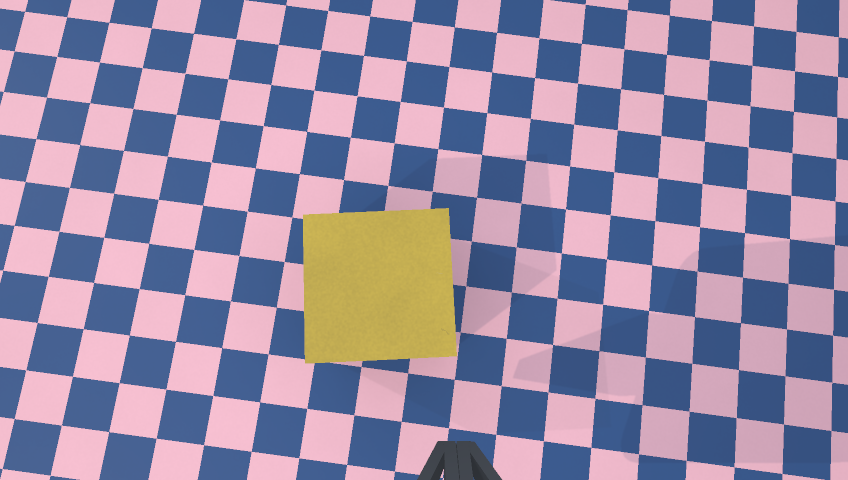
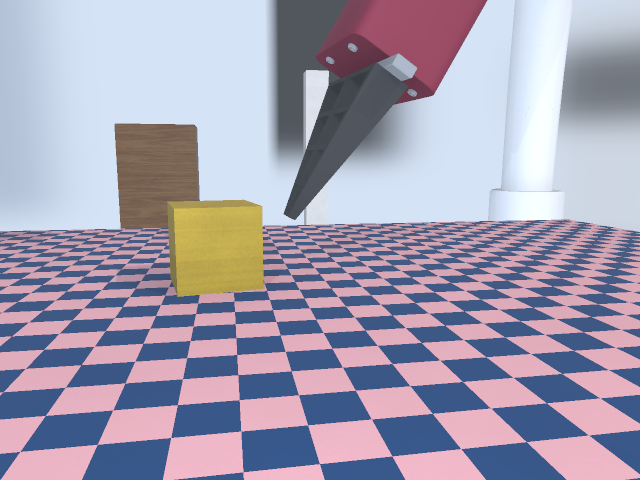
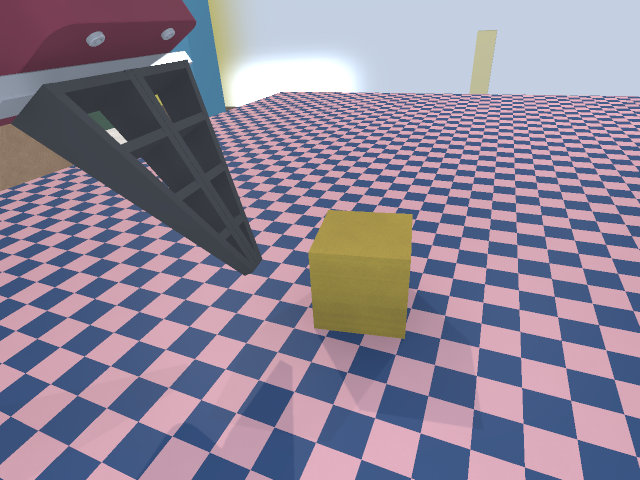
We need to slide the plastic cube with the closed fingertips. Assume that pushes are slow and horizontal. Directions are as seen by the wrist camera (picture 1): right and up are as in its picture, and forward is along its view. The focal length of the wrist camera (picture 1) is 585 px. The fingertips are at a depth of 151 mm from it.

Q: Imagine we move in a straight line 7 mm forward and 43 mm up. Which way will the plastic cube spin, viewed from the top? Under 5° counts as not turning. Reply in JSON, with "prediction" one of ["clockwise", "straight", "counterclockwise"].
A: {"prediction": "counterclockwise"}

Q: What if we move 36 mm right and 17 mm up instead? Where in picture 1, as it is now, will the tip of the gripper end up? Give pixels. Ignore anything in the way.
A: (594, 384)

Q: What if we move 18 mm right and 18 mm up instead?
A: (527, 377)
